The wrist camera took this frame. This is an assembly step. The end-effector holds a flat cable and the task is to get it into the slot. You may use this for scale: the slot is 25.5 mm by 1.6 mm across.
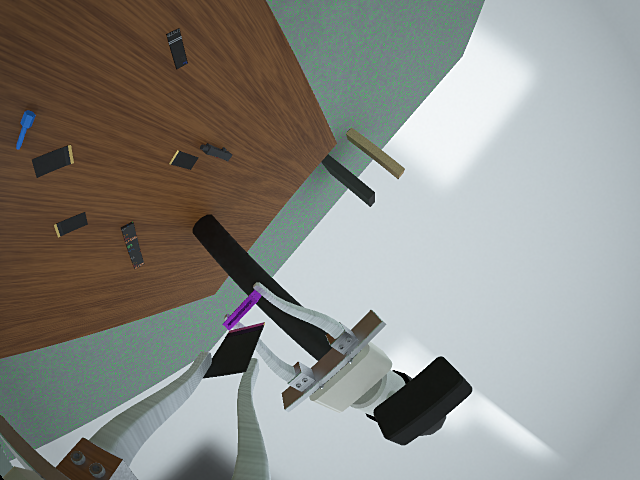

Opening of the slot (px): (239, 313)
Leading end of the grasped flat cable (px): (246, 327)
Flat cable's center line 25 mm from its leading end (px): (236, 347)
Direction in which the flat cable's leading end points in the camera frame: [-0.05, -0.06, 1.00]
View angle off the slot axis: 23.6°
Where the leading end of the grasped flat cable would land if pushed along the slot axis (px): (249, 322)
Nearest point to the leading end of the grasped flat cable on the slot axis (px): (235, 317)
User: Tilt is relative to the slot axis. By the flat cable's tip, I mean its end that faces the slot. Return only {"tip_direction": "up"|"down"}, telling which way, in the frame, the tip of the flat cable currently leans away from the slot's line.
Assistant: {"tip_direction": "up"}
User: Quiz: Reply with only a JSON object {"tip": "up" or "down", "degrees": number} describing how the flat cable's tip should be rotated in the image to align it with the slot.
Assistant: {"tip": "down", "degrees": 5.7}
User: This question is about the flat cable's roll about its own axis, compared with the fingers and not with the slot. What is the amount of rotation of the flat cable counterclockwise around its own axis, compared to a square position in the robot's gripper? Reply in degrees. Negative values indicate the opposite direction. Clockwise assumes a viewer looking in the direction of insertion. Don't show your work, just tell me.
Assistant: 19.9
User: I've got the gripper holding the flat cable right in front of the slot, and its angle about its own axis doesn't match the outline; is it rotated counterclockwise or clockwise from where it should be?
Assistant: It's rotated 28.4° clockwise from where it should be.
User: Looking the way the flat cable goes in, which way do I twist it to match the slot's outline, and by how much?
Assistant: Counterclockwise, 28.4°
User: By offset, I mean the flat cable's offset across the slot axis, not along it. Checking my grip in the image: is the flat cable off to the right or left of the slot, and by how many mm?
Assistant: Right, 6.7 mm
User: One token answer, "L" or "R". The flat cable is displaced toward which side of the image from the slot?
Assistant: R
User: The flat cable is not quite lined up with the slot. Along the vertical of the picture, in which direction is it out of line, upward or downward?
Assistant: Downward
